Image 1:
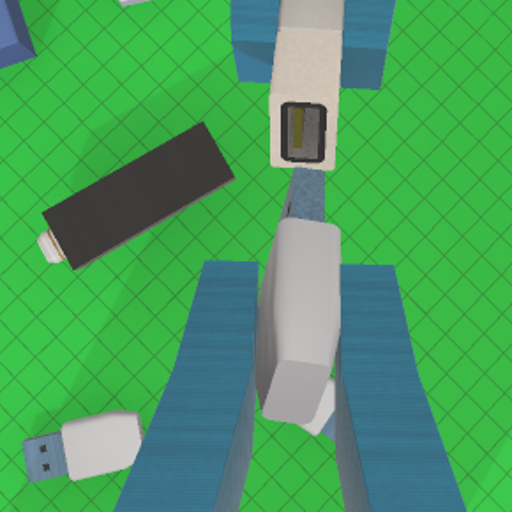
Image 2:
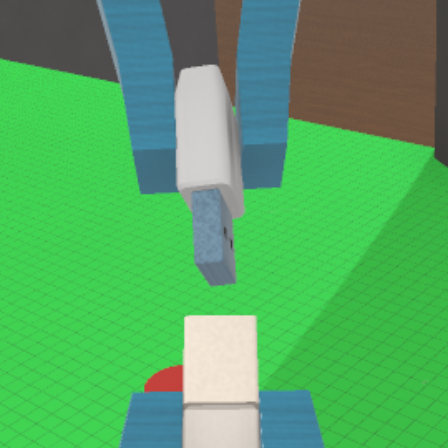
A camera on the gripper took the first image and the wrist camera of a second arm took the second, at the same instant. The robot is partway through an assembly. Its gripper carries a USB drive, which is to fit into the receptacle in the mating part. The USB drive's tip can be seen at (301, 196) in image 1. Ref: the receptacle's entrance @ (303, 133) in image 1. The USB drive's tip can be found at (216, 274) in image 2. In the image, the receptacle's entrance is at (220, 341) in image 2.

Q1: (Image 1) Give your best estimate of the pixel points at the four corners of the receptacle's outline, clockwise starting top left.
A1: (287, 106), (319, 108), (317, 158), (287, 157)

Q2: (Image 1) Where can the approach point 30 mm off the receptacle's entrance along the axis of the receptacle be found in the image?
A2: (287, 305)

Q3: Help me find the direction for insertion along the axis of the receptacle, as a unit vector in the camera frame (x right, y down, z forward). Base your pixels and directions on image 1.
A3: [0.06, -0.74, 0.67]

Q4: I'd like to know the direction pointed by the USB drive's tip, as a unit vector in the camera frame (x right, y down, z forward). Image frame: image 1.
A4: [0.01, -0.62, 0.79]

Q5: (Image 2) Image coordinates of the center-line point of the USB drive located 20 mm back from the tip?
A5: (209, 158)

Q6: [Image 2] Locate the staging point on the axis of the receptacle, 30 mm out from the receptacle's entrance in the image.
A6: (218, 175)

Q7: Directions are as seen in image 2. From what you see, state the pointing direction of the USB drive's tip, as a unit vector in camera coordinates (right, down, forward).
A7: [0.06, 0.93, -0.36]

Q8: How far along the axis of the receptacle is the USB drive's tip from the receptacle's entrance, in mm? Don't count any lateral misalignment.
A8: 12 mm

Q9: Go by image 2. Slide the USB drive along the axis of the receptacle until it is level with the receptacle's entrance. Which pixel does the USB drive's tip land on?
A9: (216, 342)

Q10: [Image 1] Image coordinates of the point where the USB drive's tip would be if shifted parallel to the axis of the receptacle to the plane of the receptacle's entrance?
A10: (306, 135)

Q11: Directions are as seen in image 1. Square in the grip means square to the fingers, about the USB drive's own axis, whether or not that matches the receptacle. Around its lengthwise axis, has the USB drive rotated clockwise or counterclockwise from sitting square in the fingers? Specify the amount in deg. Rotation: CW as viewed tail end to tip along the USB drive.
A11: 11 deg clockwise

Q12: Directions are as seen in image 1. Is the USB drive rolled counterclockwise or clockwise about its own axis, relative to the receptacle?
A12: Clockwise

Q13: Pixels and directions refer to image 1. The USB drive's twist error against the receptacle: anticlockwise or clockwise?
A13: The twist error is clockwise.

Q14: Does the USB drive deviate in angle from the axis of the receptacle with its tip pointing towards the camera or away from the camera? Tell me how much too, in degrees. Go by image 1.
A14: 10 deg away

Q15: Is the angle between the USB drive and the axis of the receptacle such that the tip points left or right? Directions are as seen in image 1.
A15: Left

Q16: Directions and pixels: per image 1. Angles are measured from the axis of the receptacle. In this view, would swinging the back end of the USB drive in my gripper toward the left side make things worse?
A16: No

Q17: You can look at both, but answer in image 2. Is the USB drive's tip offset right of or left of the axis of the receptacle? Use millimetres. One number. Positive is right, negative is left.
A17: -1
